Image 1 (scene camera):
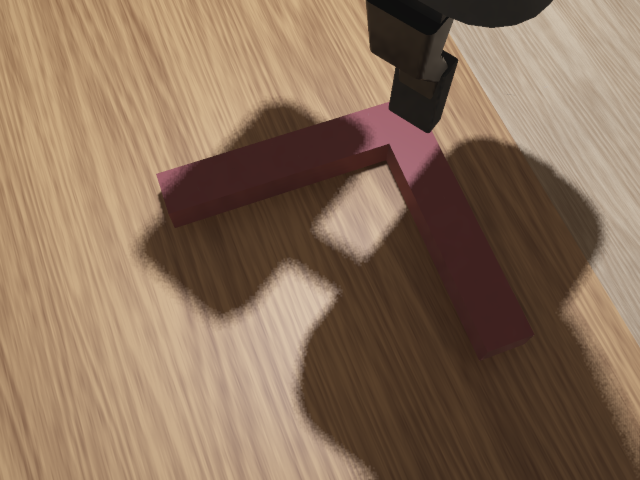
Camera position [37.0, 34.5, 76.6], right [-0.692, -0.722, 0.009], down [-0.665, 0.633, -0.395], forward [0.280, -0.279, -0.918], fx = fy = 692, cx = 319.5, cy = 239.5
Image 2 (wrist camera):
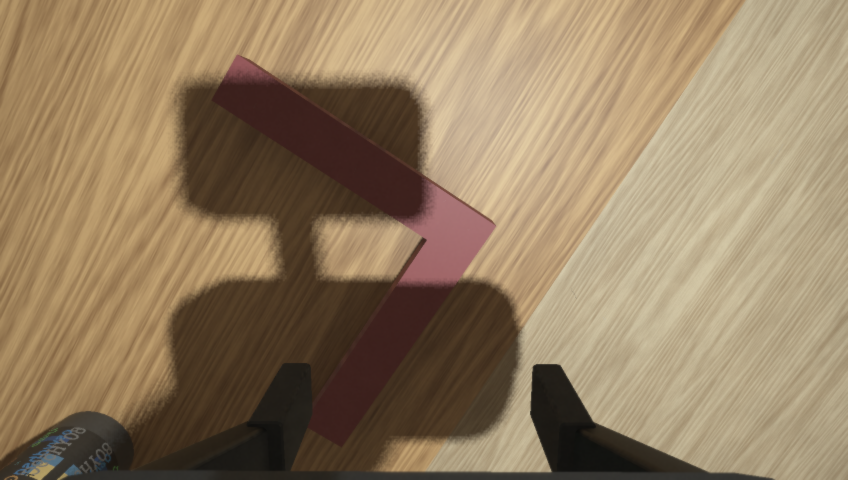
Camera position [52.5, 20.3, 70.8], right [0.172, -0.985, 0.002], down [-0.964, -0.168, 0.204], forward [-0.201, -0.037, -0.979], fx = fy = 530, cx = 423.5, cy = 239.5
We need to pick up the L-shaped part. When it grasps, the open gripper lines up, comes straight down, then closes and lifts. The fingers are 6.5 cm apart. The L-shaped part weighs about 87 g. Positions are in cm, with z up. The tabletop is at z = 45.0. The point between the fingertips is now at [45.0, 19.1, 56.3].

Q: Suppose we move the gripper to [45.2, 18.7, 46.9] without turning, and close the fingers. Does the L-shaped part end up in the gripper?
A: No.

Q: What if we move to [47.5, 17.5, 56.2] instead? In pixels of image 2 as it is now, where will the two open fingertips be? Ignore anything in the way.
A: [376, 318] and [599, 319]

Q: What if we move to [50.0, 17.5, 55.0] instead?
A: [391, 227] and [605, 228]
